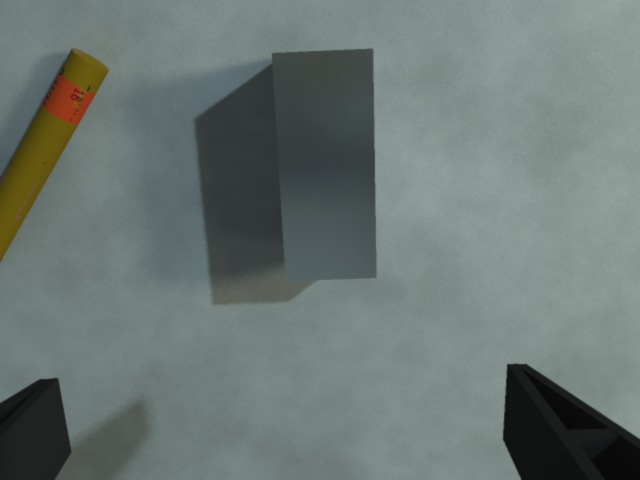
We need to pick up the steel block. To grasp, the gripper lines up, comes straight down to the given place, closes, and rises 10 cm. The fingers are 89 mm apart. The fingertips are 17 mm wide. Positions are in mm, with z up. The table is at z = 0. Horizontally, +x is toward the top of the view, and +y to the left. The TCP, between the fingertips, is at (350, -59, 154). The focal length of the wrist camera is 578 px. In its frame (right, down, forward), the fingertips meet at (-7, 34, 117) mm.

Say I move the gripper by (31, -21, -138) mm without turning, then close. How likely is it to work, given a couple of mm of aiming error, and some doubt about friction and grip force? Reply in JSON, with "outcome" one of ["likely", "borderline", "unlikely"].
{"outcome": "likely"}

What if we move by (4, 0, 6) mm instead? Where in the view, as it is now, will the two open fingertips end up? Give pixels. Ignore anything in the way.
(49, 412) and (516, 398)
